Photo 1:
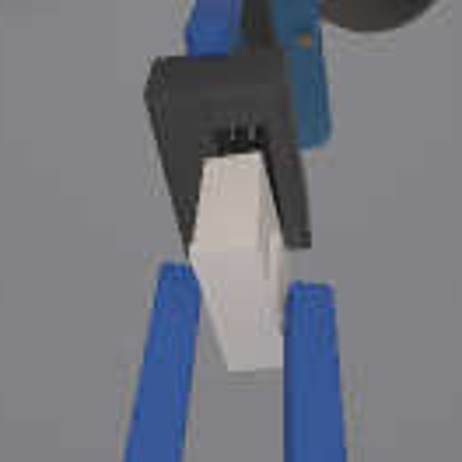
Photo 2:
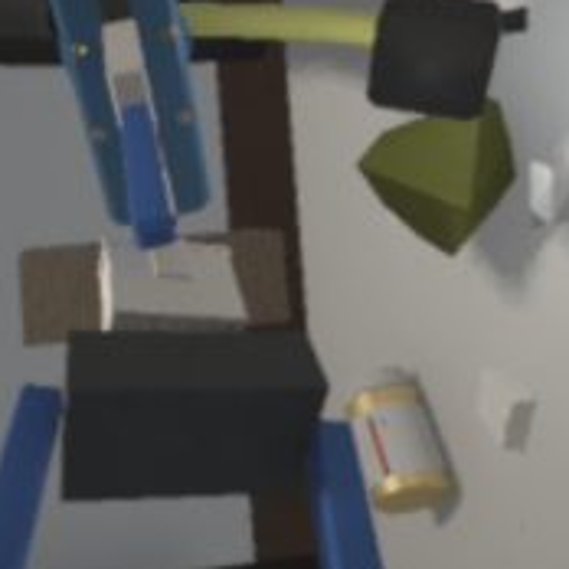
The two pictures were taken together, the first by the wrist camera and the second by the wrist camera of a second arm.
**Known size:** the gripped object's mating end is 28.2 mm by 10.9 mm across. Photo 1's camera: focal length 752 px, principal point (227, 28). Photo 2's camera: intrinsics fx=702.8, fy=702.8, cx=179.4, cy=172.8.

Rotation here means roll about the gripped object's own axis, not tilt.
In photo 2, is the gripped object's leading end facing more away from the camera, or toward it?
Toward

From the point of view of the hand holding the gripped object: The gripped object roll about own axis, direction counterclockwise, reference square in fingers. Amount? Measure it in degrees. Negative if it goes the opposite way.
20

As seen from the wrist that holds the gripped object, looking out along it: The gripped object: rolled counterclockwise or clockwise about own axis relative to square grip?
Counterclockwise

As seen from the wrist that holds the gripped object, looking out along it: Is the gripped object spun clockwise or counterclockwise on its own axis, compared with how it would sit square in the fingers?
Counterclockwise
